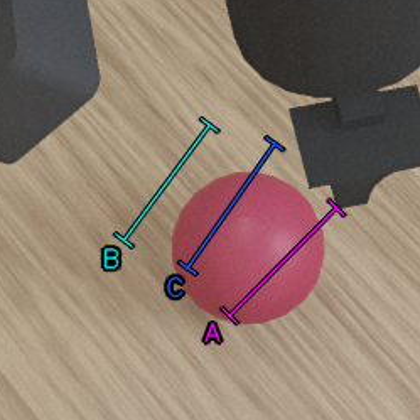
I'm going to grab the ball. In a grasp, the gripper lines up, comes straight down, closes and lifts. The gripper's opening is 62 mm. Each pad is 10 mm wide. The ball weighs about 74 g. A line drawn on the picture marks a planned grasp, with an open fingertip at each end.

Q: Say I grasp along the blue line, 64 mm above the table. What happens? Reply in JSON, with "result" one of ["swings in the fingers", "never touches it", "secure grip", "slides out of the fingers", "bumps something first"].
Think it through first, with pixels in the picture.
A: Open fingertips: (187, 267) and (274, 143)
Way in: clear.
Between the pads: nothing. They close 2 mm short of it.
Answer: {"result": "never touches it"}
